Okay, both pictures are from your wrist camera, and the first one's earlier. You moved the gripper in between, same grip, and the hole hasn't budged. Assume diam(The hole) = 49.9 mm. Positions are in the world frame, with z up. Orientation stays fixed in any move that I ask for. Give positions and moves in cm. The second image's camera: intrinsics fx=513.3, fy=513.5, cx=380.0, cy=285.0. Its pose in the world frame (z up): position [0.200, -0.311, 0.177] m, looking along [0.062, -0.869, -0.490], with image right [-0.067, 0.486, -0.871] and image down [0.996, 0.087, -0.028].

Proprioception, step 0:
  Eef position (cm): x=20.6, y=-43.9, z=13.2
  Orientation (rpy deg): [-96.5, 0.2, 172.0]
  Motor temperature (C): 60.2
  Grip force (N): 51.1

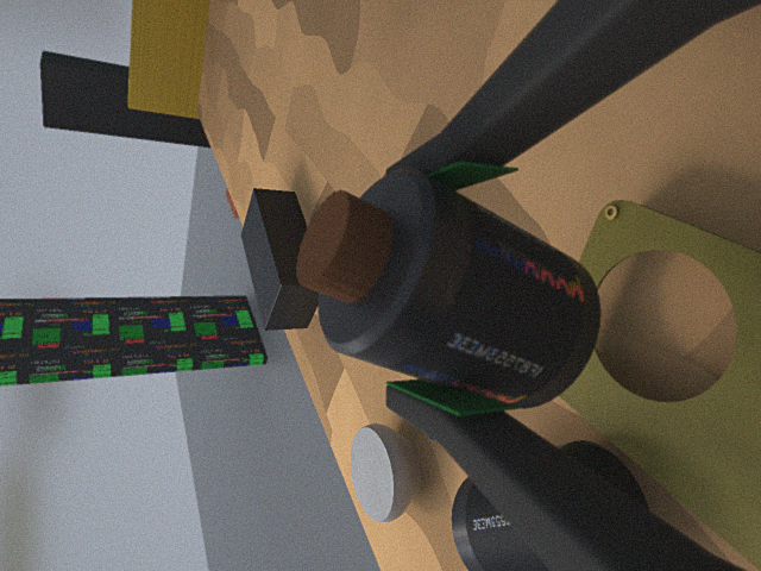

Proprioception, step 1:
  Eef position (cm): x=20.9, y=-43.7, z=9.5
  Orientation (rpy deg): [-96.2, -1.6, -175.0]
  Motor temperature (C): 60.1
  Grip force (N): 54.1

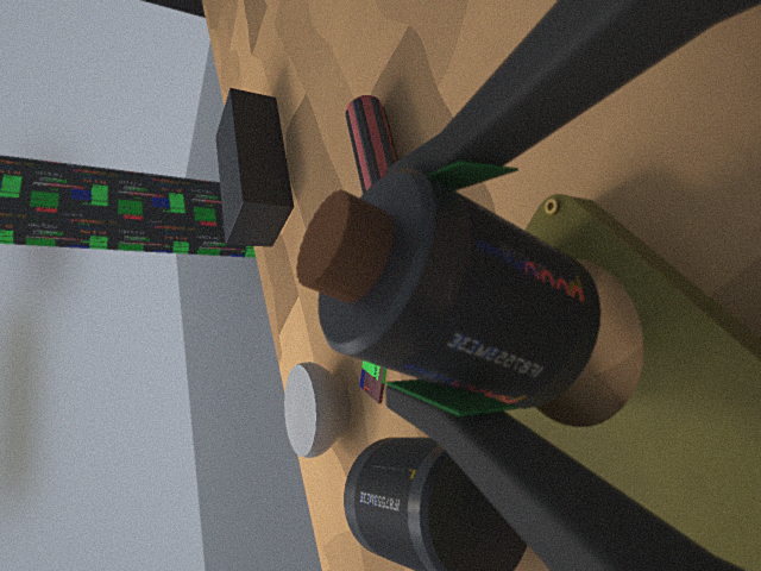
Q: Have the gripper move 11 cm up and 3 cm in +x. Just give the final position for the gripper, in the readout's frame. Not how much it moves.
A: x=23.9, y=-43.7, z=20.5

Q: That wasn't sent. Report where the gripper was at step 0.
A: x=20.6, y=-43.9, z=13.2
